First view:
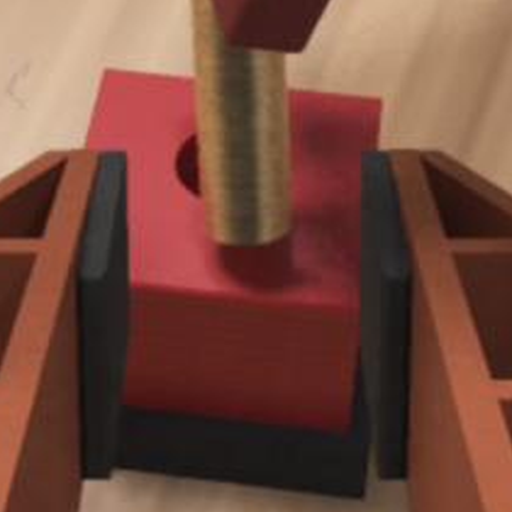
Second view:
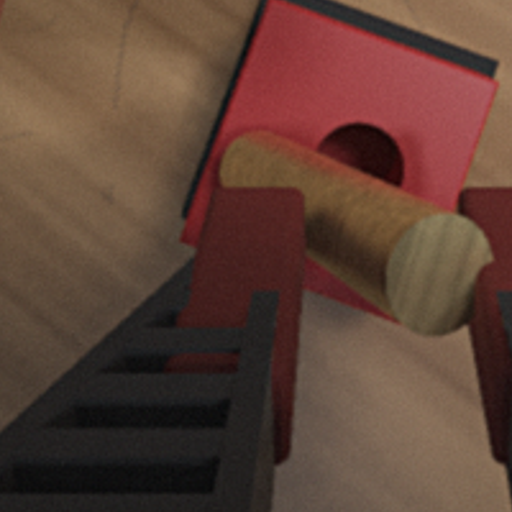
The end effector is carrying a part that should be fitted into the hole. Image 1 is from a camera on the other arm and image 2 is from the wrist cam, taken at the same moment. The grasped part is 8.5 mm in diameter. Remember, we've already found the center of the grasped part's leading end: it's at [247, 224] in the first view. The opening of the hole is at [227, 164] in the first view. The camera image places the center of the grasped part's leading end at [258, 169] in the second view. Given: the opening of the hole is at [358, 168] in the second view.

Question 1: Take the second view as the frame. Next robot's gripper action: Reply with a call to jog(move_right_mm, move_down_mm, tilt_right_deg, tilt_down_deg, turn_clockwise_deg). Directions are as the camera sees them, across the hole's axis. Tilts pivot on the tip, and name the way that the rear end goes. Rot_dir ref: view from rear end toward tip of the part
jog(11.0, 0.5, -24, -2, 0)
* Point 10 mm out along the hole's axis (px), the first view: [228, 95]
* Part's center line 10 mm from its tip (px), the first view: [242, 127]
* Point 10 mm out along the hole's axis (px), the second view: [359, 184]
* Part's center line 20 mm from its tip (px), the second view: [327, 209]
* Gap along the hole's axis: 3.7 mm
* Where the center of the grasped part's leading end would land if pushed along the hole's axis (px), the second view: [261, 164]
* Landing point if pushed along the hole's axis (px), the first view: [246, 249]
